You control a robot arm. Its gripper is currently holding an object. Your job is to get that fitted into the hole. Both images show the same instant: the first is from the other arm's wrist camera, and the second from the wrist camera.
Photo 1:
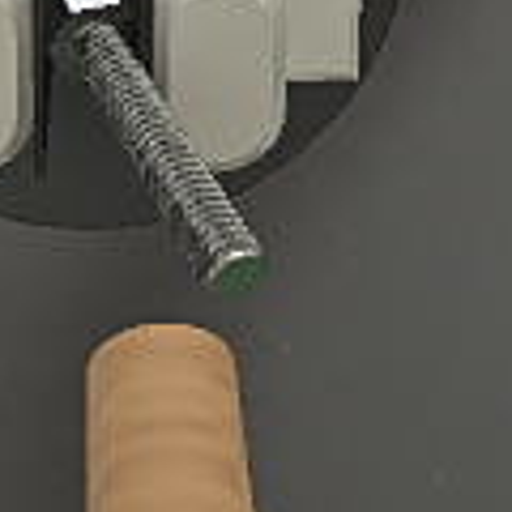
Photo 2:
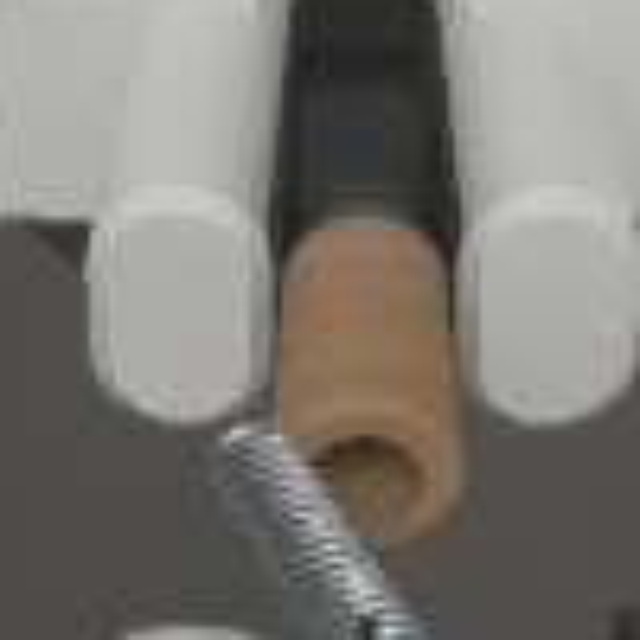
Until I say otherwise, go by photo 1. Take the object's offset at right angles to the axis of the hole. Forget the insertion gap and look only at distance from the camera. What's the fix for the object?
Move it away from the camera.

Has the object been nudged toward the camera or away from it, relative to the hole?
Toward it

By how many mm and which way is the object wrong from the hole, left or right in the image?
5 mm right

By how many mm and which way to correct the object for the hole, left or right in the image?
5 mm left

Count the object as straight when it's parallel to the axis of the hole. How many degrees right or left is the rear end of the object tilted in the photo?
18° left.

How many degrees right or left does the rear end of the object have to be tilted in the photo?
18° right.

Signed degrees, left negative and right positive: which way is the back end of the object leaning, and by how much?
-18°

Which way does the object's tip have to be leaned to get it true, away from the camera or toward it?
Toward

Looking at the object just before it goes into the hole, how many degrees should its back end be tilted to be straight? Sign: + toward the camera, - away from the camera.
-5°

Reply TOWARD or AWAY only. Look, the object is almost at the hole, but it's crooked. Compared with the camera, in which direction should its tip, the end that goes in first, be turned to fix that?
TOWARD
